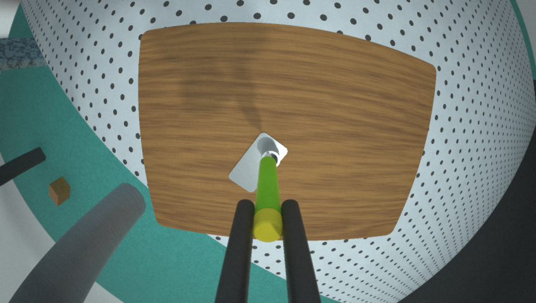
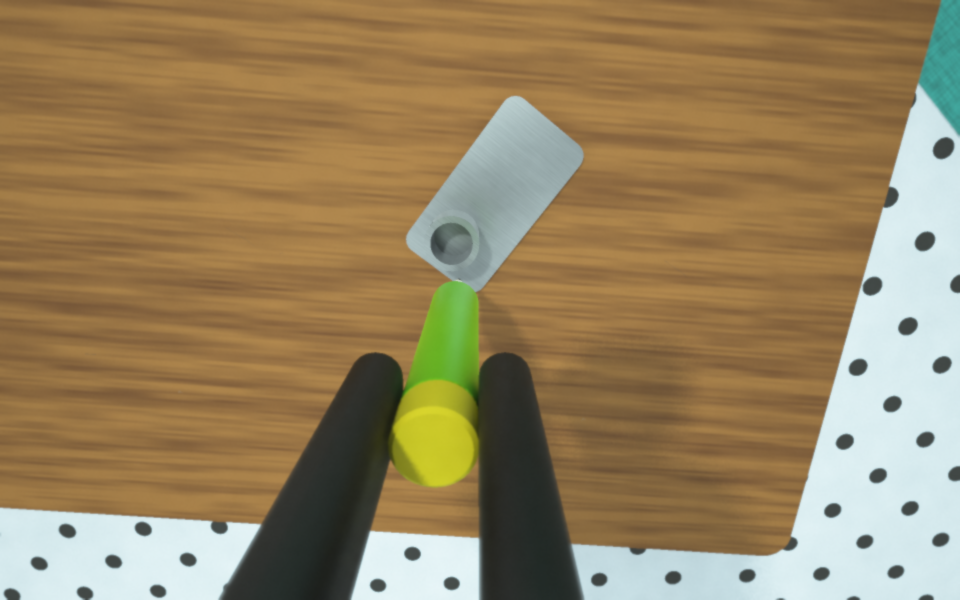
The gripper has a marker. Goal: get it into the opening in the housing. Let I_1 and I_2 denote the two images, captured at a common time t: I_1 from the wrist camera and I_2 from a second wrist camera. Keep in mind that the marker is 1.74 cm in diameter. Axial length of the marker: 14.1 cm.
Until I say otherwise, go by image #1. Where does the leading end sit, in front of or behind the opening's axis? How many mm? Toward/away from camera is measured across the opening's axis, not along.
in front, 14.6 mm
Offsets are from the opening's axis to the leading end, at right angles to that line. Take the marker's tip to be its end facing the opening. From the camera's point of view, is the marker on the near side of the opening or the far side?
The near side.
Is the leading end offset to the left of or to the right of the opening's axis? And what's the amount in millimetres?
left, 3.2 mm
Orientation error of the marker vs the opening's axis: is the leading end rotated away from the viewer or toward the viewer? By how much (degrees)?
0 degrees
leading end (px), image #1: x=267, y=152
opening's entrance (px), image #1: x=270, y=160
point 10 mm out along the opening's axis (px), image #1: x=270, y=163
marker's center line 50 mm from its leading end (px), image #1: x=267, y=168
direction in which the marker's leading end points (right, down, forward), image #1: [0.00, -0.32, 0.95]
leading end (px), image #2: x=458, y=280
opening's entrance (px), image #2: x=451, y=244
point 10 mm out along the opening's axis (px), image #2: x=450, y=247
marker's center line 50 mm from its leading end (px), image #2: x=453, y=312
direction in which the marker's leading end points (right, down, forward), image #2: [0.00, -0.28, 0.96]
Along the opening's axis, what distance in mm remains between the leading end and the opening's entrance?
Can't tell exactly from this far: about 0 to 13 mm. A closer look would help.
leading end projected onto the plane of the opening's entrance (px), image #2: x=459, y=275
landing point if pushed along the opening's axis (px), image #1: x=267, y=149
